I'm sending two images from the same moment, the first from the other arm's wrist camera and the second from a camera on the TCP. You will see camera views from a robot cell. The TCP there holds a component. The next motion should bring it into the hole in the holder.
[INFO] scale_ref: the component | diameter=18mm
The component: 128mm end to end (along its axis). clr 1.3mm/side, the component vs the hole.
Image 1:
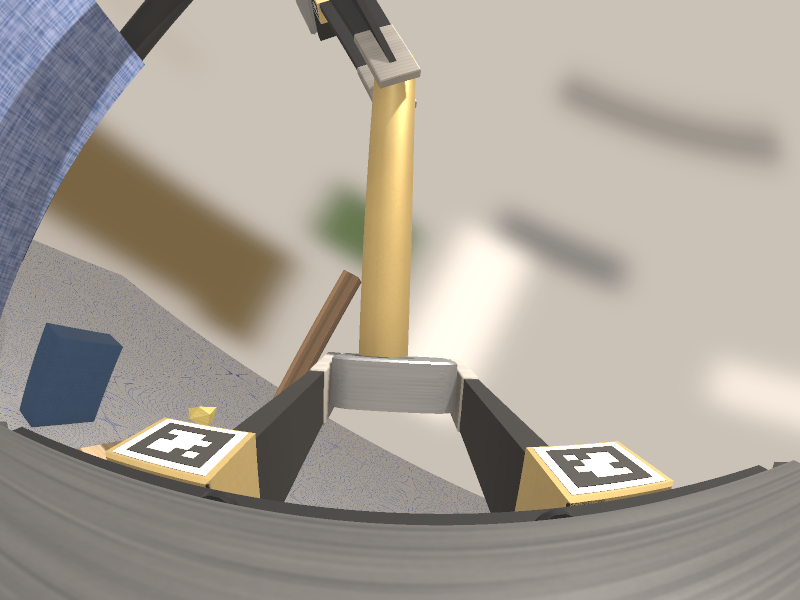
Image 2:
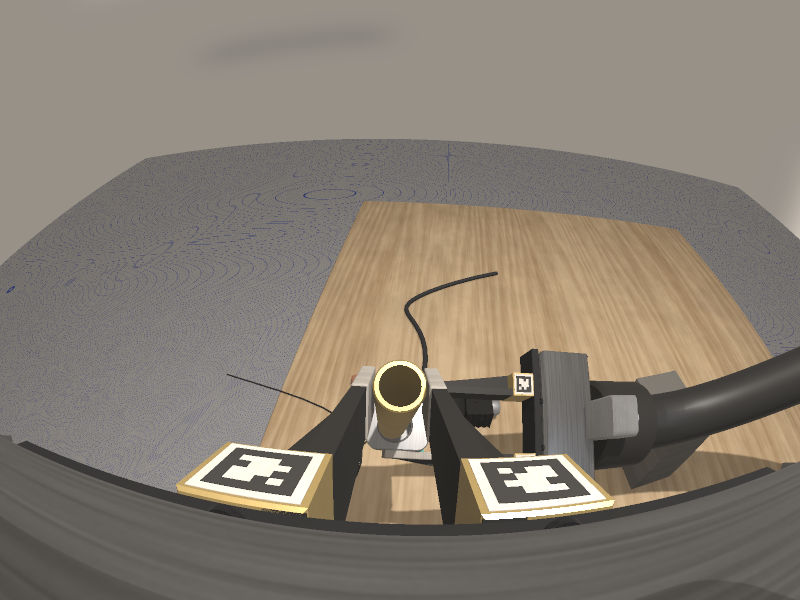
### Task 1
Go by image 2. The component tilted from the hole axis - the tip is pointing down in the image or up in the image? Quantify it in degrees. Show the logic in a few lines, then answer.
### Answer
Tip at (392, 425)
50 mm back along its center line: (394, 415)
If it were straight, that would be at (391, 413)
The difference has a component of 2.0 px down in the image
At about 1.88 px/mm, that's 2.0 / 1.88 = 1.1 mm
Its back end leans asin(1.1 / 50) = 1° that way, so its tip points up in the image
Final answer: Up, 1°
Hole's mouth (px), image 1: (383, 356)
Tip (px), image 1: (383, 355)
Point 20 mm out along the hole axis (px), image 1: (386, 301)
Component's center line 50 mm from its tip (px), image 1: (388, 221)
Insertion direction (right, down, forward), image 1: [-0.05, 0.99, -0.11]
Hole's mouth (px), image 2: (394, 425)
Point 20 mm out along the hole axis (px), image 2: (394, 421)
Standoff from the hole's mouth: 0.5 mm
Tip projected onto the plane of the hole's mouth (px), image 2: (392, 425)
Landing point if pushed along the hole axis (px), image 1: (383, 356)
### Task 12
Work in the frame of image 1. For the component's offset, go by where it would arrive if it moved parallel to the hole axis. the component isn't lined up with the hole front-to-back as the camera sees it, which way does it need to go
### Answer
forward, toward the camera
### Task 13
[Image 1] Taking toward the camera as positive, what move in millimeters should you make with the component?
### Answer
1.9 mm
